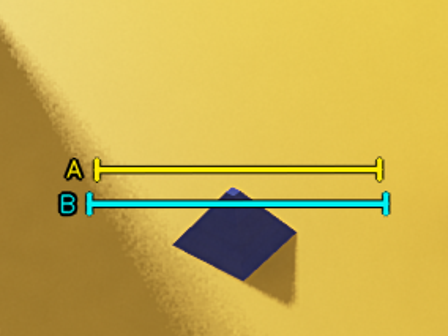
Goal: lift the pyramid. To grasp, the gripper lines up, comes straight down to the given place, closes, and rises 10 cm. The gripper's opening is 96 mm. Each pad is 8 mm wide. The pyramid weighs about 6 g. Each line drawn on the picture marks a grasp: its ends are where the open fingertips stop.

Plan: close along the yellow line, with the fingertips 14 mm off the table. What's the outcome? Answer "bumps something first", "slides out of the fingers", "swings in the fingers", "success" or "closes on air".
closes on air
